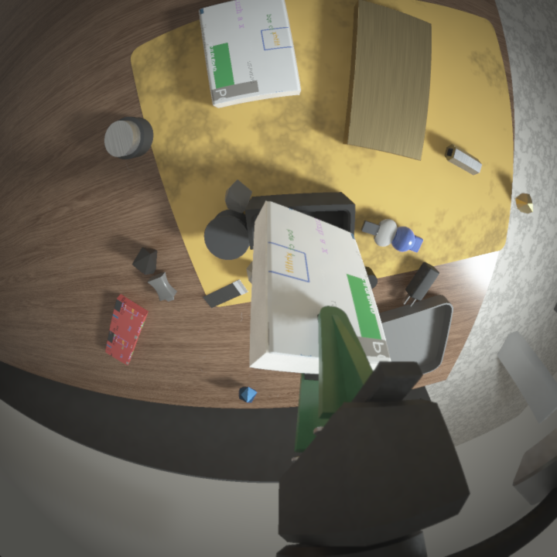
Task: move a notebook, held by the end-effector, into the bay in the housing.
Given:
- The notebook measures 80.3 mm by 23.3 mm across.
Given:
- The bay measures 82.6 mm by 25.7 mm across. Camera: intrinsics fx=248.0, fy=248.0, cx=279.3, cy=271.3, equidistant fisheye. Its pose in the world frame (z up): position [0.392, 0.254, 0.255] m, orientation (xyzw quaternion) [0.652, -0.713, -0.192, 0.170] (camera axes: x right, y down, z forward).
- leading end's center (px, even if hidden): [307, 228]
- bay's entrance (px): [301, 226]
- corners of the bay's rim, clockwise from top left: [252, 215], [348, 210], [347, 238], [255, 243]
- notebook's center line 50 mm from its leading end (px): [315, 278]
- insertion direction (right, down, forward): [0.01, -0.50, 0.87]
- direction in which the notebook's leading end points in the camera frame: [-0.04, -0.77, 0.64]
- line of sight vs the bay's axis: 20°
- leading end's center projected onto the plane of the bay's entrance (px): [305, 221]
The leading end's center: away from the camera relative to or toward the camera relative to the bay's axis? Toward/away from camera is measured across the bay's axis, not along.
toward
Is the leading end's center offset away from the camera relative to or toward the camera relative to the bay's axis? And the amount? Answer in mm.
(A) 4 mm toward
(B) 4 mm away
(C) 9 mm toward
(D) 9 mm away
A
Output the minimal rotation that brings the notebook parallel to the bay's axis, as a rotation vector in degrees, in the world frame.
[-1, 21, 0]
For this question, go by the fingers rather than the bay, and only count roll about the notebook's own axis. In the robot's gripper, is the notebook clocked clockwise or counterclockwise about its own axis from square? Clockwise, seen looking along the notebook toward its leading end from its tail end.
clockwise
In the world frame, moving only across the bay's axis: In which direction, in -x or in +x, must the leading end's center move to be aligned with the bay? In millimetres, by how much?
-x, 5 mm
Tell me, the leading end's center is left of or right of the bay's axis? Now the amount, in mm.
right, 4 mm
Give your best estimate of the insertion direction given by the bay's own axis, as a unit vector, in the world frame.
[0.00, 0.00, -1.00]
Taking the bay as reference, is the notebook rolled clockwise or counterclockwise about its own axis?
clockwise
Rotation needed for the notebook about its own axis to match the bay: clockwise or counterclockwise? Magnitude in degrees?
counterclockwise, 29°
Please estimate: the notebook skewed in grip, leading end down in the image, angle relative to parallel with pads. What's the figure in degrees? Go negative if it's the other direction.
-20
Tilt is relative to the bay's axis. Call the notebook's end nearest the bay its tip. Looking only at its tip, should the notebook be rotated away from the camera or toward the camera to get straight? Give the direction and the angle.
Away from the camera, 20°
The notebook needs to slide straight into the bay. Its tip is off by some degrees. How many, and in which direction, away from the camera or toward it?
20 degrees, toward the camera.
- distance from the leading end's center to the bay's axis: 6 mm
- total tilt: 21°
